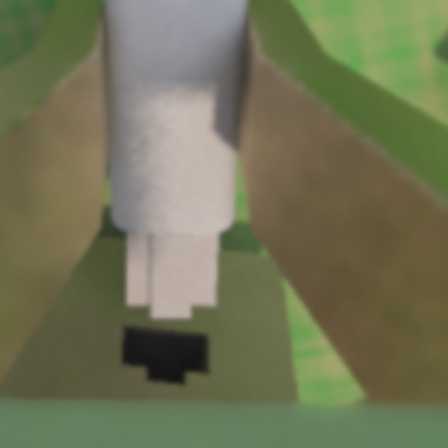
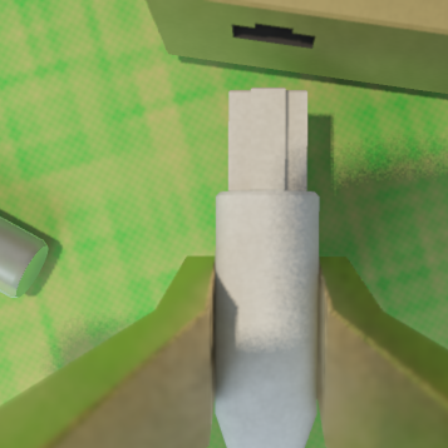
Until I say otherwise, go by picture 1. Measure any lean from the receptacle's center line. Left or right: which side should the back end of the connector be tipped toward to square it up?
Right
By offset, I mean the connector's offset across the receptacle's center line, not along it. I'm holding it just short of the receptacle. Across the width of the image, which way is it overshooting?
To the left.
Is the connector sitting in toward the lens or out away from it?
out
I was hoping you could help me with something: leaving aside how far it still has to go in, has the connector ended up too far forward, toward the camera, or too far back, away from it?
back
